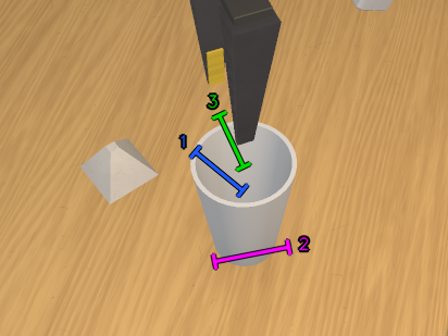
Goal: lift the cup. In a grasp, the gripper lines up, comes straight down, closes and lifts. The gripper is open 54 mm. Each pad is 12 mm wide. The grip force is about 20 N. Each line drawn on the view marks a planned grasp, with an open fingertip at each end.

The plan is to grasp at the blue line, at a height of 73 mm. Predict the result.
It's held firmly, and lifts cleanly.
